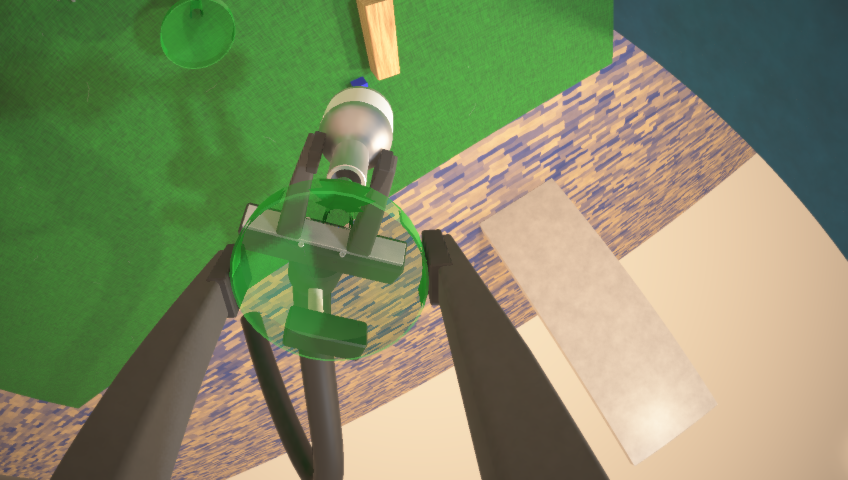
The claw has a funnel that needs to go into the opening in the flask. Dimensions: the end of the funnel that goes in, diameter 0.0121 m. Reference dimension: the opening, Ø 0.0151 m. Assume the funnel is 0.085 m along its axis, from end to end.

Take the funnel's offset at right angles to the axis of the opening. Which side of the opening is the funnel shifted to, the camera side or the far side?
The camera side, 1.6 mm.
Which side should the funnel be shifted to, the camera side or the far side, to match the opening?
The far side, 1.6 mm.
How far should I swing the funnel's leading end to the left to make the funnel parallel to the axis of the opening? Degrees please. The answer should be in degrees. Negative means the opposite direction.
0
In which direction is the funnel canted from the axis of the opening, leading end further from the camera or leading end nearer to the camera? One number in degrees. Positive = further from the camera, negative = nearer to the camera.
12
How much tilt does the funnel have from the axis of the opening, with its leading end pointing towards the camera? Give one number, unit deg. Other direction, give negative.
-12
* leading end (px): (343, 186)
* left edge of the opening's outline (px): (330, 179)
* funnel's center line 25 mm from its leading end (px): (340, 207)
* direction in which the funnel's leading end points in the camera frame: [-0.11, -0.44, 0.89]
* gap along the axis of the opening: 6.4 mm
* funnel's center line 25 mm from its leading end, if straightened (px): (337, 217)
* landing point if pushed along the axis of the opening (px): (345, 179)
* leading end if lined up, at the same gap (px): (344, 189)
